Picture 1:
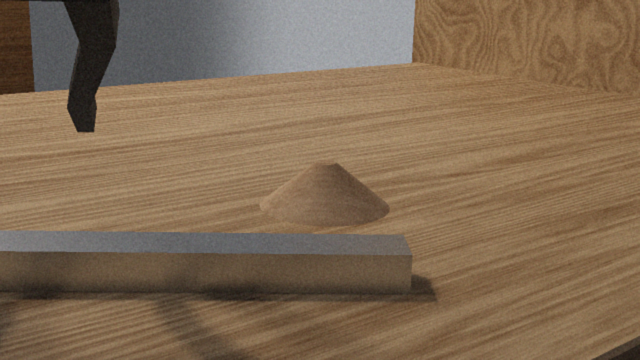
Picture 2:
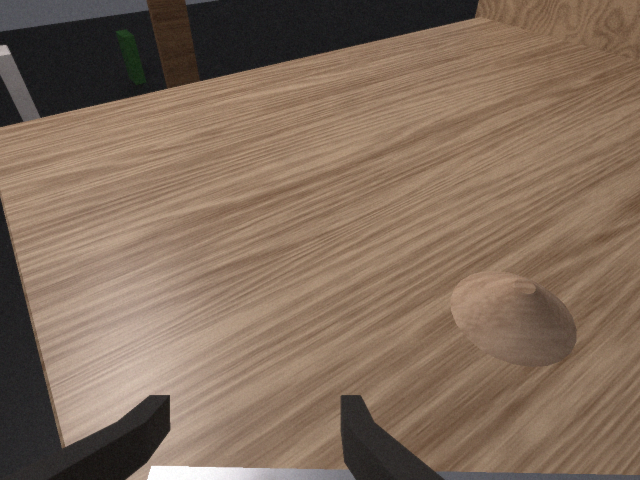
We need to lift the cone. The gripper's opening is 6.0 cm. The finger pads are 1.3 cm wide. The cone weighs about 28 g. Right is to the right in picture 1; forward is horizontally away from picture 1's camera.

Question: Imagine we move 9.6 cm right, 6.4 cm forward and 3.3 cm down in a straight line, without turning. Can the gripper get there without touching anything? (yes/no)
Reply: yes
